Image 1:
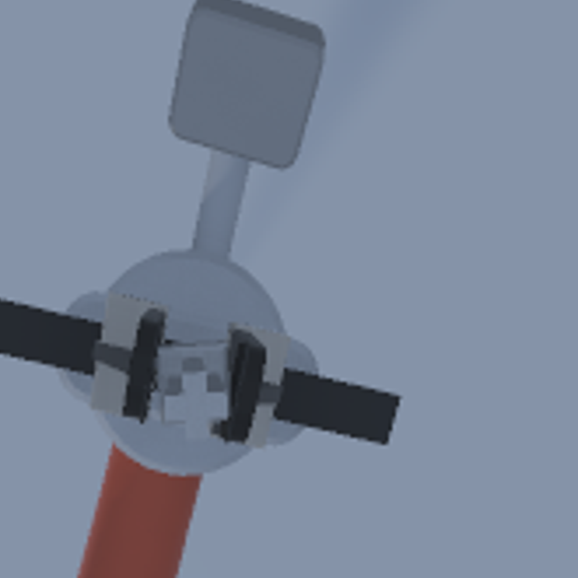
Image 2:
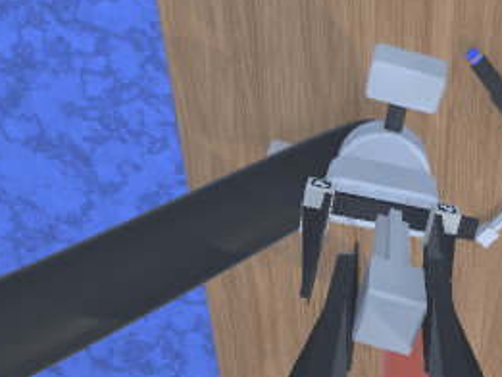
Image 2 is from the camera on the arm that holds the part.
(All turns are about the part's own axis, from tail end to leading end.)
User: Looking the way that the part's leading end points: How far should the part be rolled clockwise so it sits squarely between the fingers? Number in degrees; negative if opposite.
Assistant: -16
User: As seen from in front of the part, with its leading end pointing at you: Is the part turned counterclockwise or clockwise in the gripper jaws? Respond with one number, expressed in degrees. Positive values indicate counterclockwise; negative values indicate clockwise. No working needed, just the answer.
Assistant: 16
